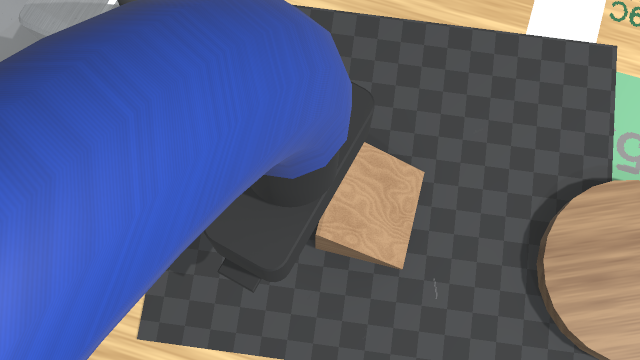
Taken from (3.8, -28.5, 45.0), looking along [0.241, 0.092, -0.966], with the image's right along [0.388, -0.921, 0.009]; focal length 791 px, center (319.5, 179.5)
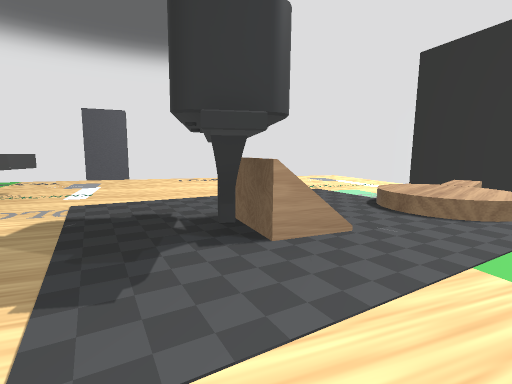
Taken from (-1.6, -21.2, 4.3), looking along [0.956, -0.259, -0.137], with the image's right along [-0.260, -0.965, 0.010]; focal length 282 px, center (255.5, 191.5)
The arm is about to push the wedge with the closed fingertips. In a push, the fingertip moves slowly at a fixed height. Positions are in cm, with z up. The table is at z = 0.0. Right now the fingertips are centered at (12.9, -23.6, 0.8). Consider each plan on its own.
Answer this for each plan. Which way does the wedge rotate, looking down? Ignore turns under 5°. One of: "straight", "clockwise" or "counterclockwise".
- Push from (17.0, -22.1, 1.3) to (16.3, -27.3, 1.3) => clockwise
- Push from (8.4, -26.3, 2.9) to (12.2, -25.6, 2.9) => clockwise
